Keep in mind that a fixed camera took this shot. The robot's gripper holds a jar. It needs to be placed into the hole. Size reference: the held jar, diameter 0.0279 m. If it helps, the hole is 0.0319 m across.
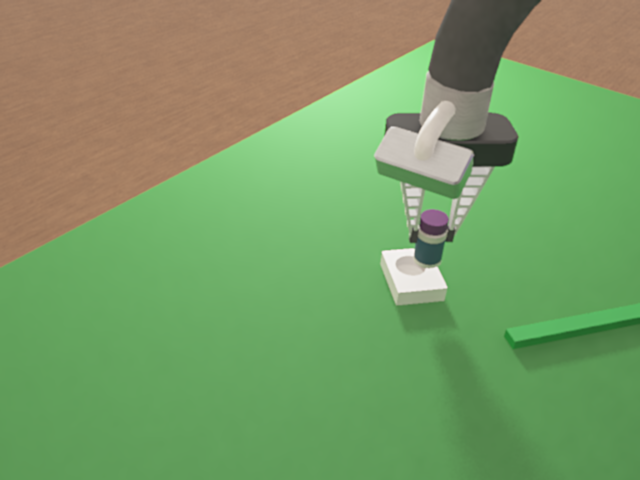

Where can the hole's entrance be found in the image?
(410,265)
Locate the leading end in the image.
(426,260)
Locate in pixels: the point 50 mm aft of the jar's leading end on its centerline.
(434,220)
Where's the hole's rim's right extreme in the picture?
(426,268)
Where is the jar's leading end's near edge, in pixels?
(425,268)
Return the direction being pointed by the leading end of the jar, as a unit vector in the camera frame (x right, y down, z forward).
[-0.03, 0.77, 0.63]
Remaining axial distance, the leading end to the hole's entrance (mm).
18.0 mm
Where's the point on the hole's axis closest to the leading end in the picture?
(412,251)
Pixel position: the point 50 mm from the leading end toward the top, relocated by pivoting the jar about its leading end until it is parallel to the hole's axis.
(434,220)
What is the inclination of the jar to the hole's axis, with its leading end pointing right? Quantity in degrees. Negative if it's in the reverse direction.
1
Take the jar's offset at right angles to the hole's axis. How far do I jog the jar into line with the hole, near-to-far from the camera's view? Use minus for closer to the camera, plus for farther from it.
+9.8 mm
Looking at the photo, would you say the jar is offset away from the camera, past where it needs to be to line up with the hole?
No
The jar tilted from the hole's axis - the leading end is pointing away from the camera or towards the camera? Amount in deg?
Away, 1°
